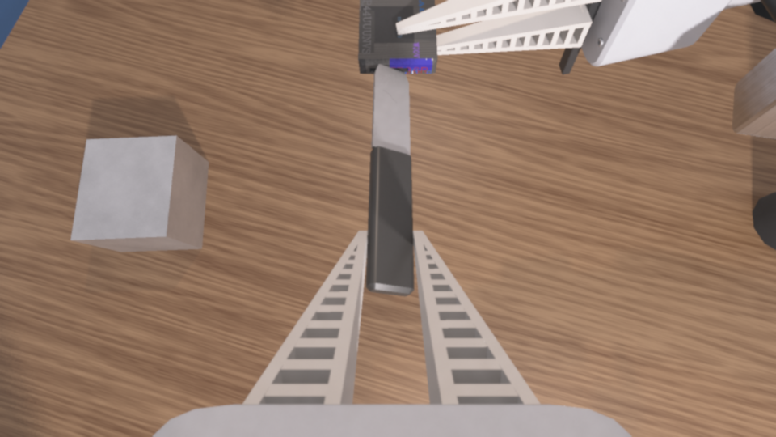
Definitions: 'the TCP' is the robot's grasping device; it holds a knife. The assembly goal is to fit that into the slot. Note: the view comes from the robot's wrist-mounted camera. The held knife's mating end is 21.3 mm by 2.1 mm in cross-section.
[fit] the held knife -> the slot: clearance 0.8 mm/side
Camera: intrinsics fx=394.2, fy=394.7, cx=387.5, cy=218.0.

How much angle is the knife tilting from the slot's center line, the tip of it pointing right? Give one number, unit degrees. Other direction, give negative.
1

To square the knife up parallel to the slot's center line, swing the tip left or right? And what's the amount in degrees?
1° left
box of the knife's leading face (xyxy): [378, 63, 404, 74]
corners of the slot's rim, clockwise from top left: (369, 68), (408, 67), (408, 71), (369, 72)
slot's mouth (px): (388, 70)
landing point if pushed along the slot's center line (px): (391, 67)
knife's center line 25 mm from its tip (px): (391, 101)
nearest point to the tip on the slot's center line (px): (388, 71)

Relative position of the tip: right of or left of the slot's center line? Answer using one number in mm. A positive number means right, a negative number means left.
1.7

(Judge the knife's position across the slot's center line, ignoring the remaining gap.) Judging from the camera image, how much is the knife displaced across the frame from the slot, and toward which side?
1.7 mm toward the right

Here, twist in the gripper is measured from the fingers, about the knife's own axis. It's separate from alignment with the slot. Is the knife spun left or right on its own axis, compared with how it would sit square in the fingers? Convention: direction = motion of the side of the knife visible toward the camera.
right
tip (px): (391, 68)

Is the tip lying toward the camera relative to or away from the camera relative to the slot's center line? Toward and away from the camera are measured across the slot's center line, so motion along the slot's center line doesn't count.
toward

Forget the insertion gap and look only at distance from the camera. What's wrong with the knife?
Too close to the camera.

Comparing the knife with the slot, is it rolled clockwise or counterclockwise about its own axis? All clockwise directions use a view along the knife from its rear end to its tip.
clockwise

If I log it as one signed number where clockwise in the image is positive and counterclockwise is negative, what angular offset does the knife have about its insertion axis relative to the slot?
24°

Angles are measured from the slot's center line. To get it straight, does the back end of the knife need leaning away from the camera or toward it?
Away from the camera

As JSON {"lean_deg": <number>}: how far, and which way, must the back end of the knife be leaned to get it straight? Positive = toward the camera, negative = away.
{"lean_deg": -9}
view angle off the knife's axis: 43°

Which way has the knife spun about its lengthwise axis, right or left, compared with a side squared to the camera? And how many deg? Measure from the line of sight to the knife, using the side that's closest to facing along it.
24° right
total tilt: 9°
